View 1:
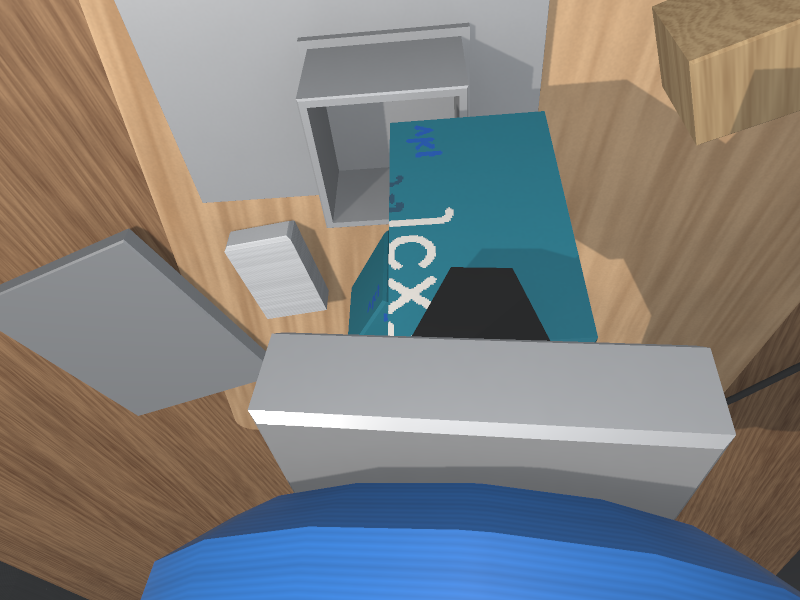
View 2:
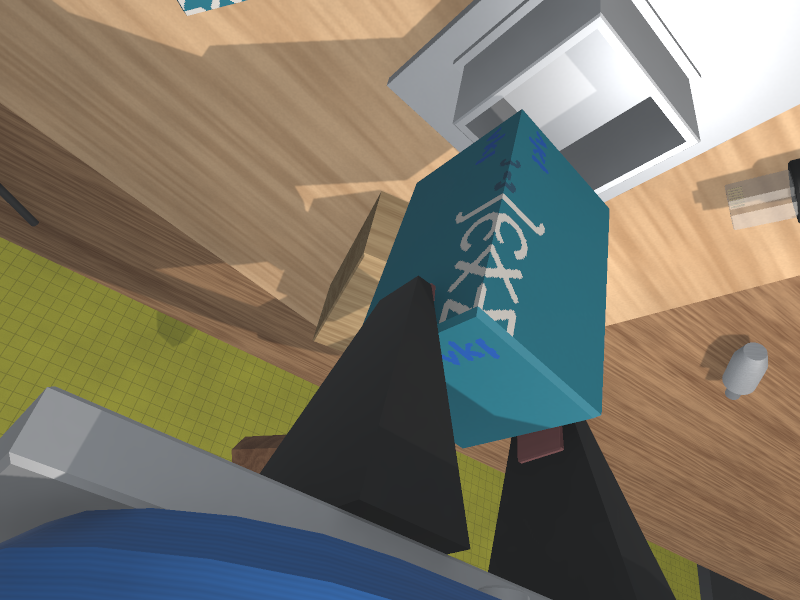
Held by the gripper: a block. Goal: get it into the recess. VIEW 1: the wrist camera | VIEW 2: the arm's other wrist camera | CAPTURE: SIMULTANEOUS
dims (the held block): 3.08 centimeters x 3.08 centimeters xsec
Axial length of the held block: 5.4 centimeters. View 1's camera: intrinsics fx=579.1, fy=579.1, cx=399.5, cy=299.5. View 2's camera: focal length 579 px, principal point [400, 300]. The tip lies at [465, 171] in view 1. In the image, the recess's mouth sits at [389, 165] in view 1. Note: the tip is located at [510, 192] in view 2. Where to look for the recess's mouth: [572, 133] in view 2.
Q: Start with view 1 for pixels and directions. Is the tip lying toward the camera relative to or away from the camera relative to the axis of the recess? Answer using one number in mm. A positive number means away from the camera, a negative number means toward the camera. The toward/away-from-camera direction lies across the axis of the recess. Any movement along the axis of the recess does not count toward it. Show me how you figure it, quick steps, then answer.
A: View 1: tip at [465, 171], recess at [389, 165]
View 2: tip at [510, 192], recess at [572, 133]
Let g be the gap along the axis, d the offset away from view 1's camera, and s the offset to the right in view 1
s ≈ 17.2 mm
In view 1 it looks 0.9 mm out along the axis: 0.59 g + 0.81 d - 0.09 s = 0.9
In view 2 it looks 12.1 mm out along the axis: 0.61 g - 0.66 d + 0.45 s = 12.1
Solving: g = 5.8 mm, d = -1.2 mm
So: -1.2

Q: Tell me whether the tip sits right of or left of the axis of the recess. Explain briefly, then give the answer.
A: Tip at [465, 171], recess at [389, 165]
Gap along the axis ≈ 5.9 mm
Pushed straight in, it lands at [464, 156]
Its miss has a component of 74.5 px right
Scale that way ≈ 4.34 px/mm
Offset = 74.5 / 4.34 = 17.2 mm
So: Right

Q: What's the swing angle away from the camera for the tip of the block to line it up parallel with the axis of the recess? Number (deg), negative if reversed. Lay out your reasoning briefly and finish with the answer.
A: If it were straight, the block would be seen about 37° from end-on
It's seen about 43° from end-on
Its back end leans 43 - 37 = 6° away from the camera, so its tip points toward the camera
So: 6
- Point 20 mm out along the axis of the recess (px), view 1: [388, 222]
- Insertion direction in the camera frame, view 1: [0.00, -0.75, 0.66]
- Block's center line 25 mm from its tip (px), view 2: [494, 270]
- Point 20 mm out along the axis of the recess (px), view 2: [572, 198]
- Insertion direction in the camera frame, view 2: [0.18, -0.80, 0.58]
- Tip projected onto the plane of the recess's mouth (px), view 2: [512, 175]

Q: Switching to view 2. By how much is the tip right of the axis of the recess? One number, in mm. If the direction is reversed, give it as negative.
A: -12.6
